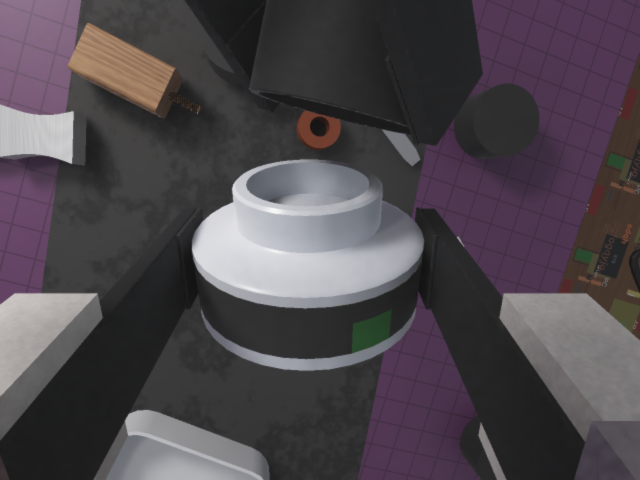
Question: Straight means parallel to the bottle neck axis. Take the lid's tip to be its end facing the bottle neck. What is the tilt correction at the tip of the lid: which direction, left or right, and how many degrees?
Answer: Right, 14°
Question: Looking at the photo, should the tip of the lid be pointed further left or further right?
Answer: It should be pointed further right.
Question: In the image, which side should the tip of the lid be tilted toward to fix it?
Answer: Right
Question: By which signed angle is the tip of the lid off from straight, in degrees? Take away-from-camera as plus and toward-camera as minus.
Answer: -15°
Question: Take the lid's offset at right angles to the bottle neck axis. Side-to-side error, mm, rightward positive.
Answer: 9 mm
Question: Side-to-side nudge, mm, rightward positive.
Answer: -9 mm
